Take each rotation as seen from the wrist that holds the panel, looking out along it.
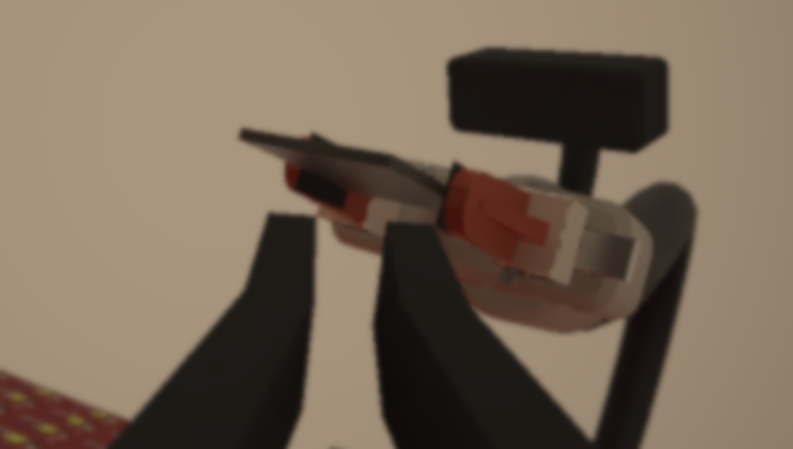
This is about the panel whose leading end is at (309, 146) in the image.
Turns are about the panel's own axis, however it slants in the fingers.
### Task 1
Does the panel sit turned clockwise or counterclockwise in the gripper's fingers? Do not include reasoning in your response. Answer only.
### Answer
clockwise
